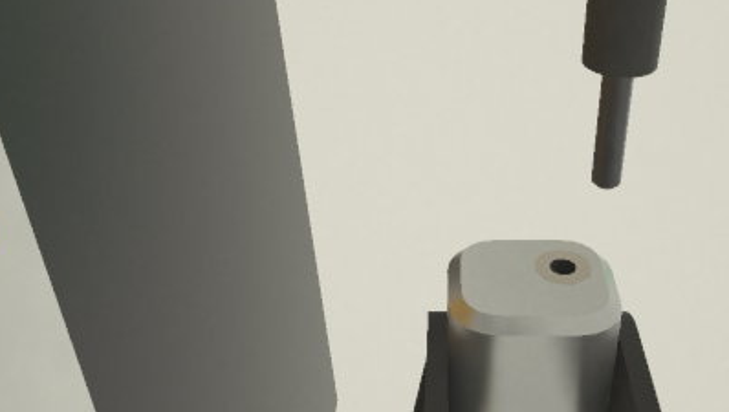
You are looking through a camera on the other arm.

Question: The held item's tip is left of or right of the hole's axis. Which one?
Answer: Right
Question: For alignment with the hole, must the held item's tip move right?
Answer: No
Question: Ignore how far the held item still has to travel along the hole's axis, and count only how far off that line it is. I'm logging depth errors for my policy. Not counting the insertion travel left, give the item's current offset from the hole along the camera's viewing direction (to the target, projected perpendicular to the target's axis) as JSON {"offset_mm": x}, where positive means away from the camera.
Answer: {"offset_mm": -11.5}
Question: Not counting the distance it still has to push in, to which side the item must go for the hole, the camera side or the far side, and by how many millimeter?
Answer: To the far side, 11.5 mm.
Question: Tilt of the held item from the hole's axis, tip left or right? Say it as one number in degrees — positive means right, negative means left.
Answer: 0
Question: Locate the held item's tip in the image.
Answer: (605, 183)
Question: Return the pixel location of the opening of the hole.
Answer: (562, 267)
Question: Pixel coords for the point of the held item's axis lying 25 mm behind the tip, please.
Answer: (625, 9)
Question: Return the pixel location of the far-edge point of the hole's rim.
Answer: (563, 259)
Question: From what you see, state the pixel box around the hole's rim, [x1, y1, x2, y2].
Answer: [549, 259, 576, 275]
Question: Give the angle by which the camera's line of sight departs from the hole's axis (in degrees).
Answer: 53°
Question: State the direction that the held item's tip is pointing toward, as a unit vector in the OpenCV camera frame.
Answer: [0.00, 0.87, 0.50]
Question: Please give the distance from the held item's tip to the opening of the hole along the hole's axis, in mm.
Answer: 23.5 mm
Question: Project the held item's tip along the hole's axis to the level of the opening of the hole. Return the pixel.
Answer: (590, 316)
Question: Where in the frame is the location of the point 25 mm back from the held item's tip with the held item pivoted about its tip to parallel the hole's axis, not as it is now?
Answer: (625, 9)
